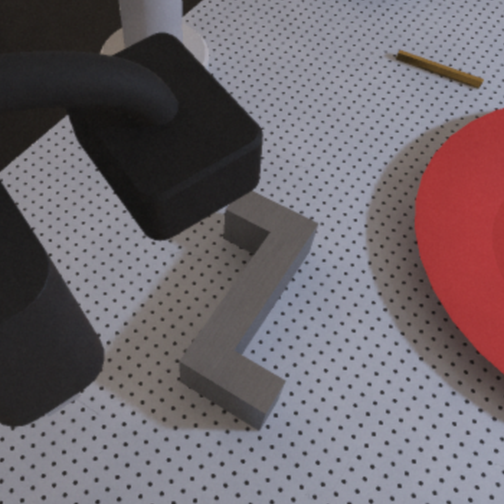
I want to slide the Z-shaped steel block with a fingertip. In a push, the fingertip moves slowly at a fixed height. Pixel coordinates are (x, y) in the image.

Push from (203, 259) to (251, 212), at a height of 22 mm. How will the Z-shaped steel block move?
It slides, and turns clockwise by about 10° (seen from above).
